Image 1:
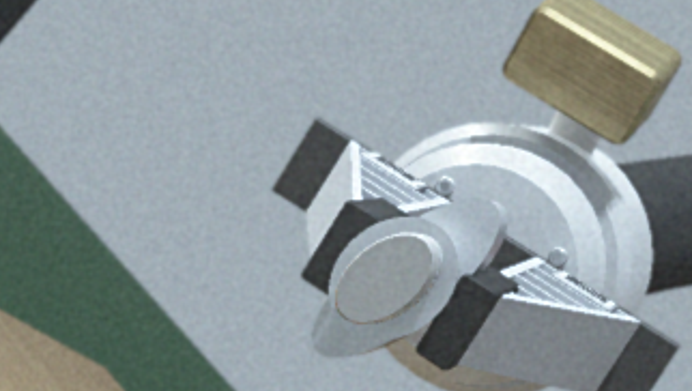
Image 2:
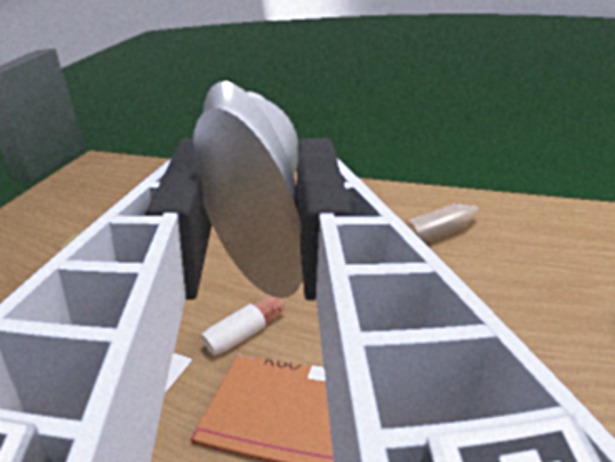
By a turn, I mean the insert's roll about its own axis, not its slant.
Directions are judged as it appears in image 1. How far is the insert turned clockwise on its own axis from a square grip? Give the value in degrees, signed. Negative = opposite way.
18.3
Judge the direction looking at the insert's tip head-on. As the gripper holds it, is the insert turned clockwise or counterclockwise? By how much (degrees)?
18.3° clockwise
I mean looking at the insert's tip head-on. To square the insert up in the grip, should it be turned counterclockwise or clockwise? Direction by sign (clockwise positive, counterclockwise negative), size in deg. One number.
-18.3
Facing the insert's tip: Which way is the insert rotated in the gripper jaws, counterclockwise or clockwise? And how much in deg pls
18.3° clockwise
